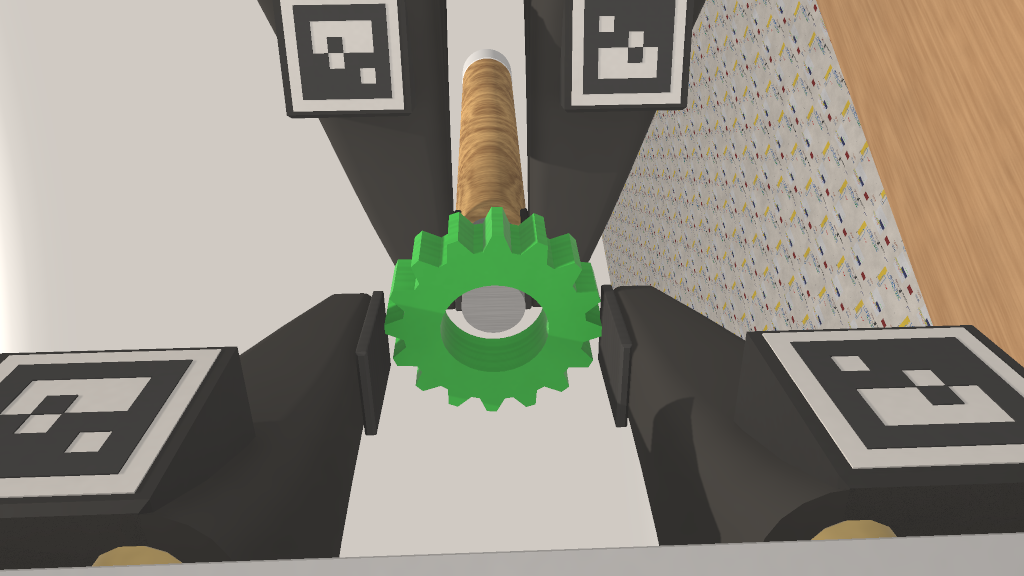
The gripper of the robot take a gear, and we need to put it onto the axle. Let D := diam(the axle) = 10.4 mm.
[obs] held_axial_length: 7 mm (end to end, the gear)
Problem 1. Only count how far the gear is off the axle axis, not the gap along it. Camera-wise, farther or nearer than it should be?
Nearer

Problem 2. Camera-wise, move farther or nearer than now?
Farther

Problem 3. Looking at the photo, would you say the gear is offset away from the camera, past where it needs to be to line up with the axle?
No
